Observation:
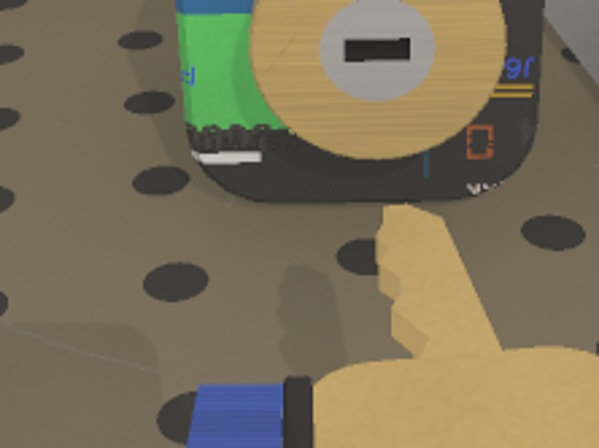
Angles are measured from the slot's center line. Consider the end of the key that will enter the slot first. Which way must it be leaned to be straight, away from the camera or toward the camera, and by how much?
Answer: Toward the camera, 5°
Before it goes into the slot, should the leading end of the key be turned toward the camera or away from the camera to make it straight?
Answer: toward
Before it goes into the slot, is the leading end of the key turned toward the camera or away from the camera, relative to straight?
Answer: away
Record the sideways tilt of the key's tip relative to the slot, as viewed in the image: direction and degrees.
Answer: Left, 7°
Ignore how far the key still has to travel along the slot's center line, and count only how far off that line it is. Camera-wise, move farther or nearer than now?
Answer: Nearer
